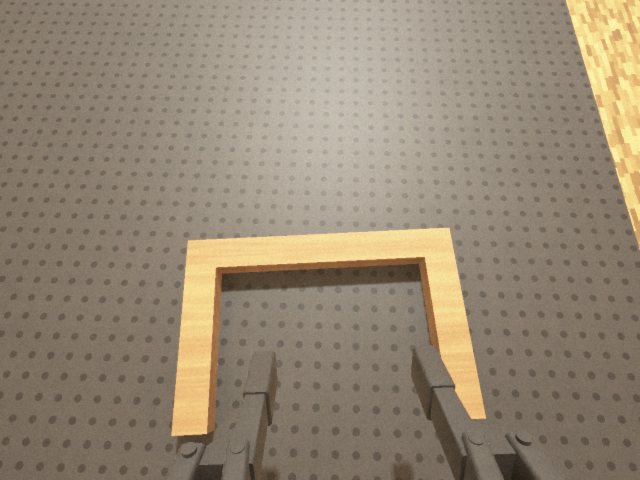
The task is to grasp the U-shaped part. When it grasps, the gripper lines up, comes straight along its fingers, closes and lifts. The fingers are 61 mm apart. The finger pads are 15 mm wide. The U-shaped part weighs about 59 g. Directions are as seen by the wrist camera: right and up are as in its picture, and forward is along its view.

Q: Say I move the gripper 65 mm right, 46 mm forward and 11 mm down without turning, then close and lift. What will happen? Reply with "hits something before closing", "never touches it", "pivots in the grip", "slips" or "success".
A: success

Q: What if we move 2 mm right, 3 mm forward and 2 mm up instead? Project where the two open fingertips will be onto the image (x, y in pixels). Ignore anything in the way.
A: (282, 359) and (414, 355)
